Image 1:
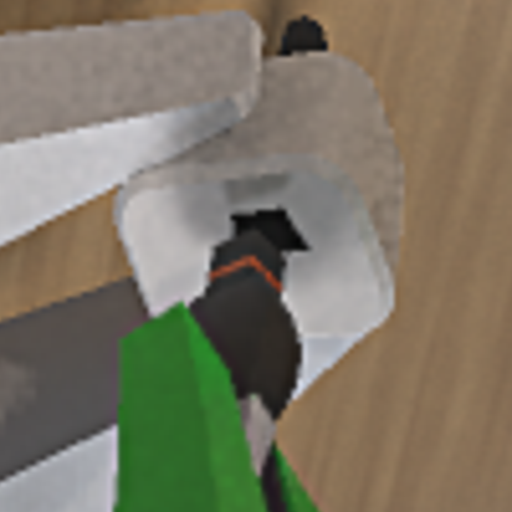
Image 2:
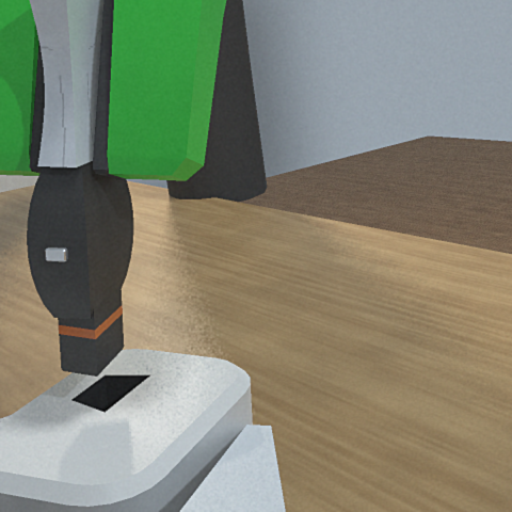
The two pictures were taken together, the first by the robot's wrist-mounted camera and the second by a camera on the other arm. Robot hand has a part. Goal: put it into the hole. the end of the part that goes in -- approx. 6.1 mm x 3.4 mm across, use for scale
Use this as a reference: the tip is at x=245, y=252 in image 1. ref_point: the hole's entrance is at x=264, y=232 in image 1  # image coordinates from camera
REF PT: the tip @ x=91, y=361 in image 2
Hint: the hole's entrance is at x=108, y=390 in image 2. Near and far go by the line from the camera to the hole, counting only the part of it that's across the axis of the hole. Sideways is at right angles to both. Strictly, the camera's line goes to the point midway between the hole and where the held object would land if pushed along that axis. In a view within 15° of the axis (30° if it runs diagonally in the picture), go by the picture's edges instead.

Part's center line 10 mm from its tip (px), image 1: x=231, y=344
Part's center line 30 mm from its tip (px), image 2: x=71, y=10
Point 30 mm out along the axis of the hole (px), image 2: x=73, y=50
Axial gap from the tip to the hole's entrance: 3.1 mm
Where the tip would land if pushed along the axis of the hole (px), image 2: x=95, y=394
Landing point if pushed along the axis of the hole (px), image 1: x=251, y=227
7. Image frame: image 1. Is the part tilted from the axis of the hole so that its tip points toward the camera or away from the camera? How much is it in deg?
Away, 0.8°
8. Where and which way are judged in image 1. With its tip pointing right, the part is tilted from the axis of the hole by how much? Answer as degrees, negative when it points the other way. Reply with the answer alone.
-2.9
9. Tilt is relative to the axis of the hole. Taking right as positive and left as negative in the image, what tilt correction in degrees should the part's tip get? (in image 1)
2.9°
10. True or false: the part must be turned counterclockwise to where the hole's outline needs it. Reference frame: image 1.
False
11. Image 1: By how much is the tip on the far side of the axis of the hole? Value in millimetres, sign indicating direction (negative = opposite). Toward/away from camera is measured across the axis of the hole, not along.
-0.1
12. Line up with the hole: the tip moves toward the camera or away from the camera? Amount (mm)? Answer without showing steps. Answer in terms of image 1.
Away, 0.1 mm
